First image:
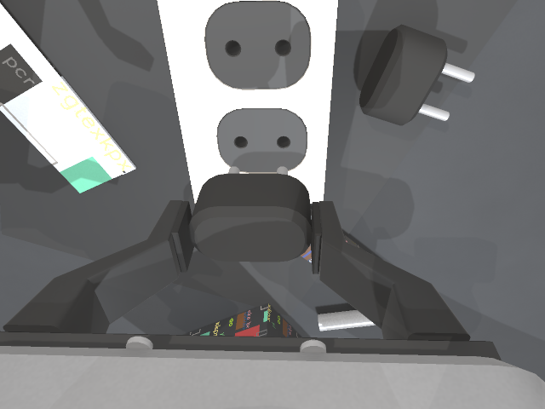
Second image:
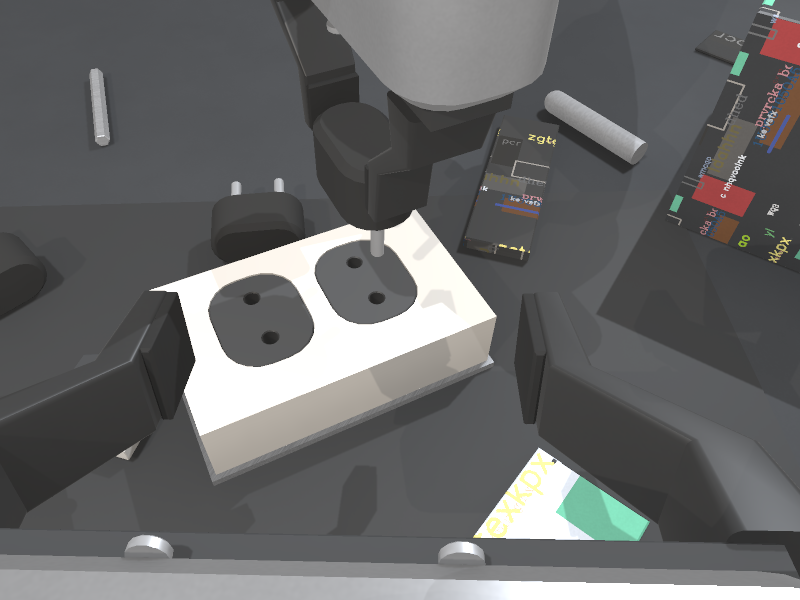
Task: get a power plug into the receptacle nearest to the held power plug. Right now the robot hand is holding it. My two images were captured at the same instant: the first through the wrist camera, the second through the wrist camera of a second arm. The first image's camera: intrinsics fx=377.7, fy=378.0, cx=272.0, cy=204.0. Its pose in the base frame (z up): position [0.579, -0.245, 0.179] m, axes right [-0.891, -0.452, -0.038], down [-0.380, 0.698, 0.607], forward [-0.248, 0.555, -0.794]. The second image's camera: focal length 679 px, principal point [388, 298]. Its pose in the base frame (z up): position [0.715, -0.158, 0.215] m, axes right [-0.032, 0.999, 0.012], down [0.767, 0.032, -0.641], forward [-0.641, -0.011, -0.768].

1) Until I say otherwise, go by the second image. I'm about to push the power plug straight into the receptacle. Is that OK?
Yes. It's lined up and straight, so push it straight in.
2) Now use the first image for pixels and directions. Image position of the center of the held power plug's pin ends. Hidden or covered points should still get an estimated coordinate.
[258, 170]
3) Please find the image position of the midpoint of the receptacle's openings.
[262, 142]
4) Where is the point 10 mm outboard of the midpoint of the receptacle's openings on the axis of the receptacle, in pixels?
[260, 153]
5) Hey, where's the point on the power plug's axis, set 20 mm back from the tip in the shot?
[254, 200]
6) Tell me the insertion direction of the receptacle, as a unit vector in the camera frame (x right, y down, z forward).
[0.04, -0.61, 0.79]
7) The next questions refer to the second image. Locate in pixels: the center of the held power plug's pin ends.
[365, 234]
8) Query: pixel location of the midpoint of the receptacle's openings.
[365, 279]
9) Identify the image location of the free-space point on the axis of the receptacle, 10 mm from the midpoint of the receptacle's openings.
[364, 260]
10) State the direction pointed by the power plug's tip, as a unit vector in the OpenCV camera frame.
[-0.01, 0.64, 0.77]
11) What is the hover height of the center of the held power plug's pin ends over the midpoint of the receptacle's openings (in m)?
0.0229 m
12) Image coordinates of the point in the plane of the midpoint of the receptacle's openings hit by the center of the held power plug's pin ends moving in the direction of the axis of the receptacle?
[366, 279]
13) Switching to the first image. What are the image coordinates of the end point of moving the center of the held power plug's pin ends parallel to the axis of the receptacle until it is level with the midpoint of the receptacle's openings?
[261, 142]
